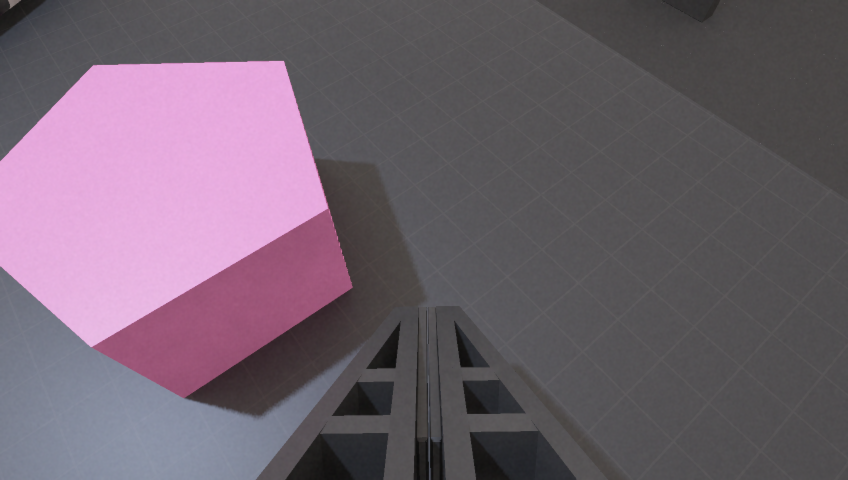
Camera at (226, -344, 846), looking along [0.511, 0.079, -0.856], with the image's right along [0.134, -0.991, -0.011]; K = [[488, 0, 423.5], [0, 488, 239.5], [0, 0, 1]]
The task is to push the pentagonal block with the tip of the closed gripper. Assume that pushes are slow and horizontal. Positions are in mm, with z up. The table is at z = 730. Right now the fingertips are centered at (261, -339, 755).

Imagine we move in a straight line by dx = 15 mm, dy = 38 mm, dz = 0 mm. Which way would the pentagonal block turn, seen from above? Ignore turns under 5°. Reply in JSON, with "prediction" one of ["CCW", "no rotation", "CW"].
{"prediction": "no rotation"}

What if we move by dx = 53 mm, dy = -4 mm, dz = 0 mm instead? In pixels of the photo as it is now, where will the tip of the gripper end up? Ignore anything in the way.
(469, 130)
